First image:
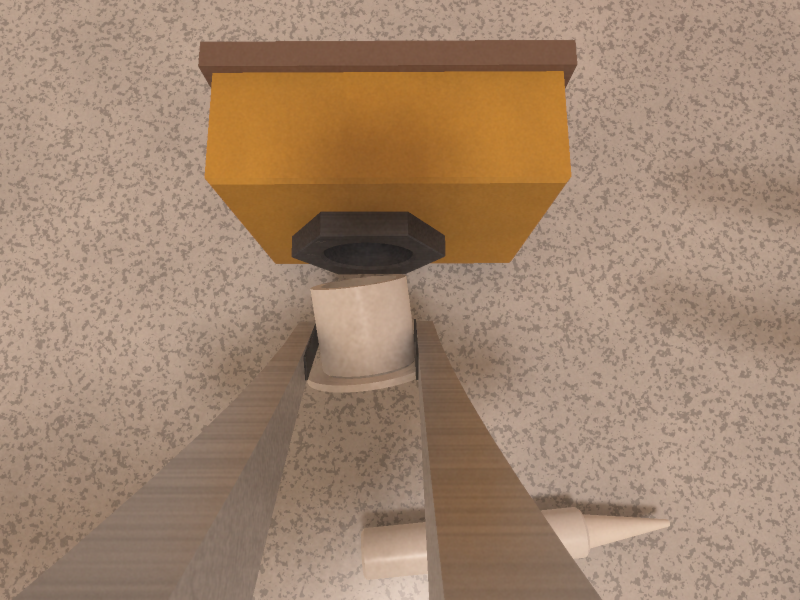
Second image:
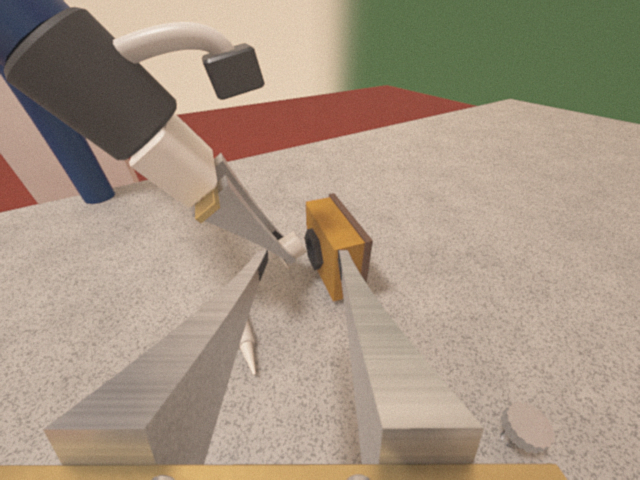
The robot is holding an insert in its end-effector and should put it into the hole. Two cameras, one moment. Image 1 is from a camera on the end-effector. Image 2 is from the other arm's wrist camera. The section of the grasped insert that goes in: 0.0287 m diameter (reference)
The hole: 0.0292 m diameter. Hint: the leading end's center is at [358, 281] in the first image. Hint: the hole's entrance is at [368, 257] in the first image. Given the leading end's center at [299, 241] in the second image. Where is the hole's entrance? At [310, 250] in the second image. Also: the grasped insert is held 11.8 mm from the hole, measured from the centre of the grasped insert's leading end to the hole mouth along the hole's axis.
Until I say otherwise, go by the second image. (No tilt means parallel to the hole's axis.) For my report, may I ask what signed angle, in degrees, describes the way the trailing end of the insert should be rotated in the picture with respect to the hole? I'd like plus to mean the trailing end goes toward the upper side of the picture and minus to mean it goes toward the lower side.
+20°
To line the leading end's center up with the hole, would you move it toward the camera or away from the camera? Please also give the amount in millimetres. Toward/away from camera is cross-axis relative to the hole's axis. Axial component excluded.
Away, 8.0 mm
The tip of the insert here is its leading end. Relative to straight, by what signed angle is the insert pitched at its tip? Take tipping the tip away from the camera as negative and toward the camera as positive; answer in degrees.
+8°
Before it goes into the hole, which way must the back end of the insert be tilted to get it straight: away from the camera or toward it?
The back end must be tilted 8° toward the camera.
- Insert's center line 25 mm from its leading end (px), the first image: [369, 362]
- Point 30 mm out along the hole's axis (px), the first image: [367, 348]
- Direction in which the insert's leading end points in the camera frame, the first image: [-0.13, -0.98, -0.14]
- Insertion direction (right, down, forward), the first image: [0.00, -0.98, 0.21]
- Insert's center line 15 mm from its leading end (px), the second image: [288, 249]
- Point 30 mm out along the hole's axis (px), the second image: [285, 256]
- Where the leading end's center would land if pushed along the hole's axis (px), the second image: [309, 239]
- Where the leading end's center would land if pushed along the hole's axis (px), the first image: [359, 243]
